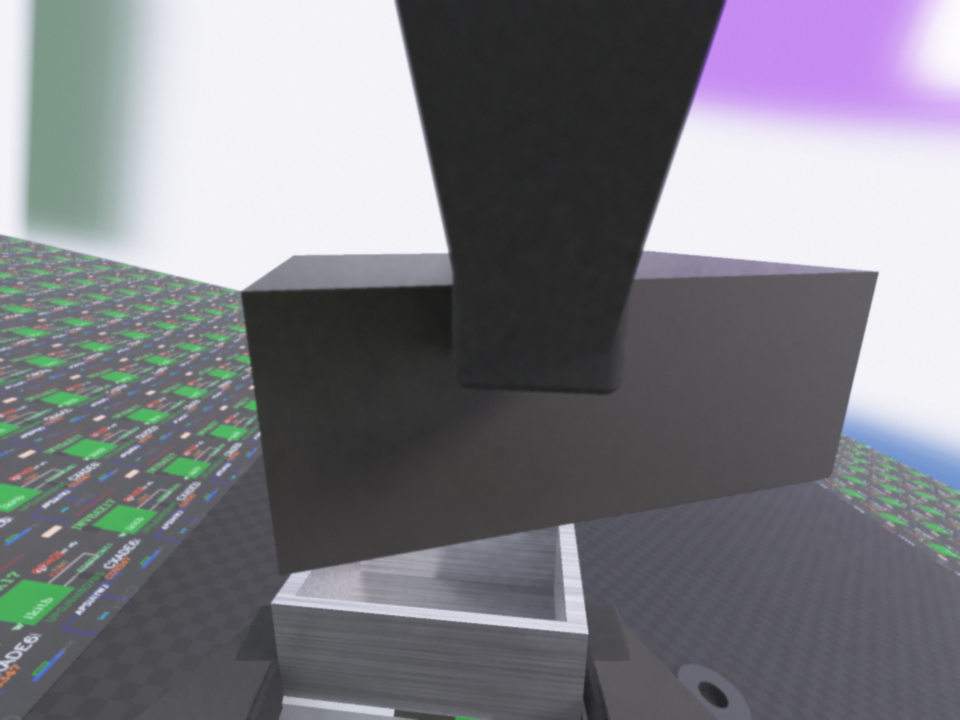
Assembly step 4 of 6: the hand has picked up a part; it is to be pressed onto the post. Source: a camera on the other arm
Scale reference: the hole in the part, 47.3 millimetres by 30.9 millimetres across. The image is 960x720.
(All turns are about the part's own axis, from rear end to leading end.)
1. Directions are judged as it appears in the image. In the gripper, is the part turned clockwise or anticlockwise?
Anticlockwise
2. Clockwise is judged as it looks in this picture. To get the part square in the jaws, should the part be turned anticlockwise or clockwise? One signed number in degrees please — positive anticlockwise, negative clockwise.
-22.1
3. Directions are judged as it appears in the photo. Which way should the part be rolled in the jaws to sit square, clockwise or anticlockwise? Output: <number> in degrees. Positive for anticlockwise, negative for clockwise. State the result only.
-22.1
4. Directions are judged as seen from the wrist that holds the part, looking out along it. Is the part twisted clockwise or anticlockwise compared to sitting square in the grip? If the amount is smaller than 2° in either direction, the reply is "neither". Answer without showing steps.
Anticlockwise
